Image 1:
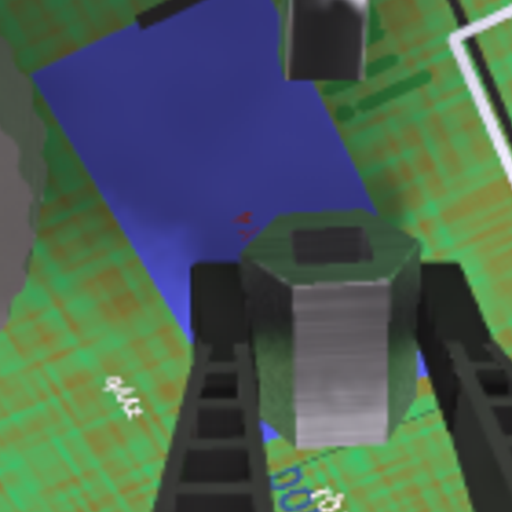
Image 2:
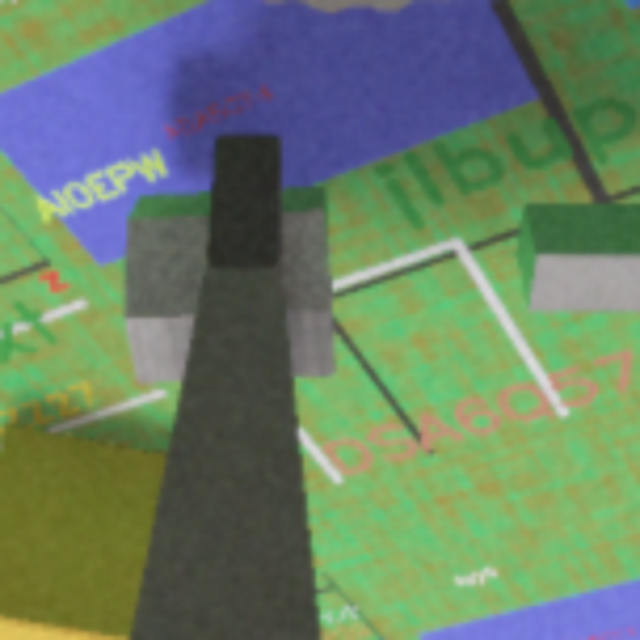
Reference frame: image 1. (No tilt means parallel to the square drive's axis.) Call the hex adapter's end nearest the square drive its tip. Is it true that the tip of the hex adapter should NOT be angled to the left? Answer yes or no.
yes
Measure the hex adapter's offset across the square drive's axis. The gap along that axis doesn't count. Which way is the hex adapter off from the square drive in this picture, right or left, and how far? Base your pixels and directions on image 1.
Right, 2.7 mm
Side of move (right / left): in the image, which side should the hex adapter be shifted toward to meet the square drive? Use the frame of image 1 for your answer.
Left
